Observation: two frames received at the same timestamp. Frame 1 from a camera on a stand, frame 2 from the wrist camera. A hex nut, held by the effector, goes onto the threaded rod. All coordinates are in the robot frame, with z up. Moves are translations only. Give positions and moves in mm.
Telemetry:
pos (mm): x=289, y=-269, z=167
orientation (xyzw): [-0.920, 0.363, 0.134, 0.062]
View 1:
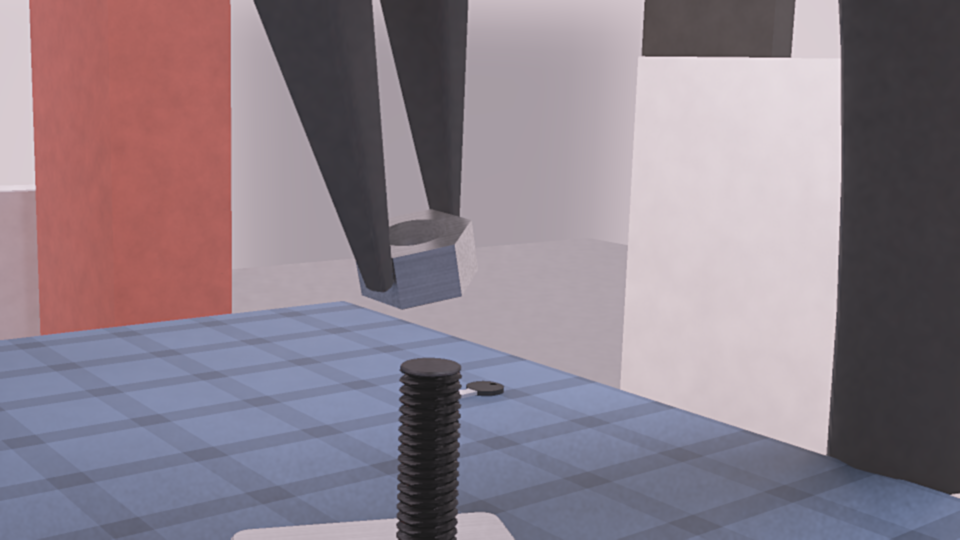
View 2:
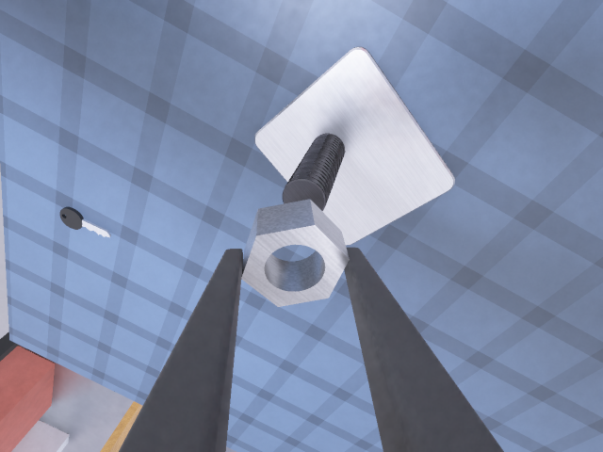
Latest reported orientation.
[-0.920, 0.363, 0.134, 0.062]
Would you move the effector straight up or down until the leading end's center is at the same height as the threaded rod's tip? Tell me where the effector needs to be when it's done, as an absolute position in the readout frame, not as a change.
x=289, y=-269, z=141
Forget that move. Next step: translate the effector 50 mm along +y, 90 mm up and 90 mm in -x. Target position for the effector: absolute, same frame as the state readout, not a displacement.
x=199, y=-219, z=257
